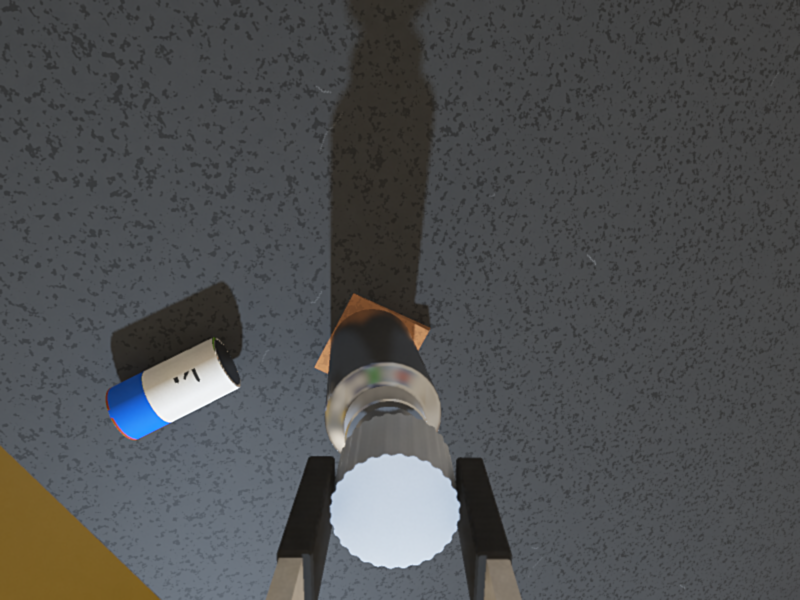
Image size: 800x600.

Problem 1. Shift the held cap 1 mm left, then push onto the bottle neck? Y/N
No. Tilt the held cap's tail end 6.1° right, pivoting on its leading end. Then make that move, and slide it straight on.
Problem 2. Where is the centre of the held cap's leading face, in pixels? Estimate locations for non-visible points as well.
[395, 464]
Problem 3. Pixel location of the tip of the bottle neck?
[387, 439]
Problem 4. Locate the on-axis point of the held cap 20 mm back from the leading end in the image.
[394, 506]
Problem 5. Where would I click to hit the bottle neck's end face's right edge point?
[427, 431]
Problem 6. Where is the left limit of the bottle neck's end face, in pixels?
[347, 447]
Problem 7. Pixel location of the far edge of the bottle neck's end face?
[394, 475]
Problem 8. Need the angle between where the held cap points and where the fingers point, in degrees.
0.0°
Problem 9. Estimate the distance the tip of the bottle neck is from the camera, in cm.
17.1 cm
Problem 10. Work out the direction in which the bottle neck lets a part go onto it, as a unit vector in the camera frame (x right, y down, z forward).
[-0.11, -0.22, 0.97]
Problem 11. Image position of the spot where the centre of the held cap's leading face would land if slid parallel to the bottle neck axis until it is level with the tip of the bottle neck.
[390, 439]
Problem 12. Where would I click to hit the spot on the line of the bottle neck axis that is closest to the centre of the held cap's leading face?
[392, 464]
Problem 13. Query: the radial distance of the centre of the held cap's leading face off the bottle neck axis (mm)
1 mm
